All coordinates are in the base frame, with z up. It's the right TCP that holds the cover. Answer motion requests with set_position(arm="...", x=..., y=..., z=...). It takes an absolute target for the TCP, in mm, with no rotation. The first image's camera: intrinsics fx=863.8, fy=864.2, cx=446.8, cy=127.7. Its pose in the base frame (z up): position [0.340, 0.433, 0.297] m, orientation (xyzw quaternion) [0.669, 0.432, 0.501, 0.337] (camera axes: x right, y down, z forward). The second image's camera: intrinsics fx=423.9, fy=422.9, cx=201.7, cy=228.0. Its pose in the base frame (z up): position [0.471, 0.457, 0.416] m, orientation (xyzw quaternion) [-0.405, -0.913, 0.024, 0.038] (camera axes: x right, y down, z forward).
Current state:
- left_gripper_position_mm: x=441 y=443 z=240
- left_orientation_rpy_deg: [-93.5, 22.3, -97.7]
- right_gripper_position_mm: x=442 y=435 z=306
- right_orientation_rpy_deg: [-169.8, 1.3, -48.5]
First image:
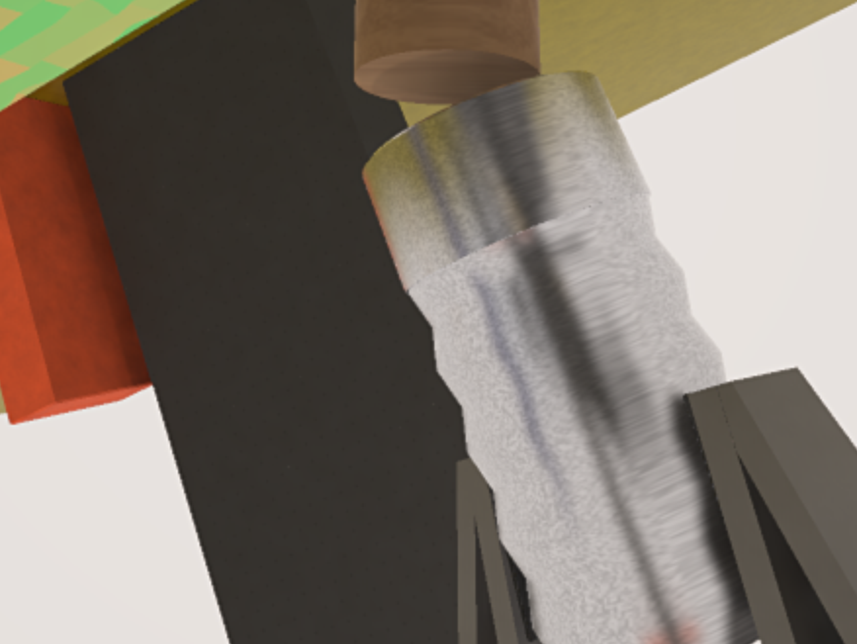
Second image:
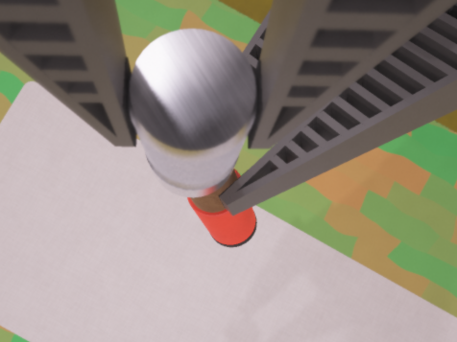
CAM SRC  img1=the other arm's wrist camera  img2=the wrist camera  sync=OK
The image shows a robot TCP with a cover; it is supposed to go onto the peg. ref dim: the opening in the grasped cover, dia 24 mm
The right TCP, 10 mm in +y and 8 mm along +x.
set_position(arm="right", x=450, y=445, z=306)
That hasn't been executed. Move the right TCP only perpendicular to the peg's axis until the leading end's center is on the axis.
set_position(arm="right", x=439, y=432, z=305)
